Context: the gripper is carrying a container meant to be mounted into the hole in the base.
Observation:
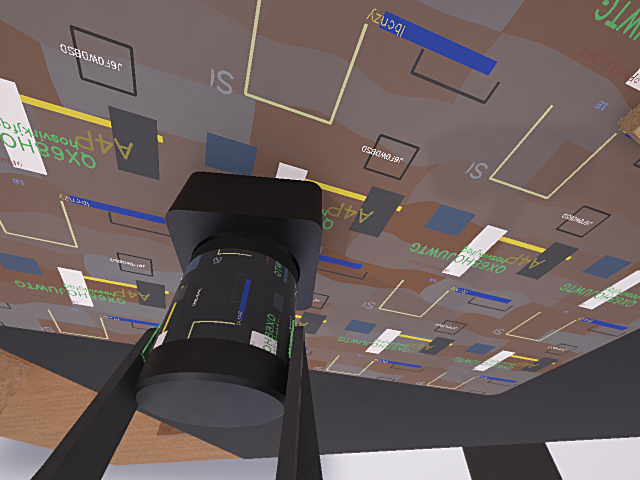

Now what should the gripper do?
It's lined up and straight, so push it straight in.
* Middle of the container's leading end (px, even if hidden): (245, 272)
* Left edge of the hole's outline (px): (190, 259)
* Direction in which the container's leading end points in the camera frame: [0.00, -0.69, 0.72]
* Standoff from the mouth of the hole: 1.3 mm
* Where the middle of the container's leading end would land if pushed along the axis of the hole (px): (246, 270)
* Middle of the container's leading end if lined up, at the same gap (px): (246, 272)
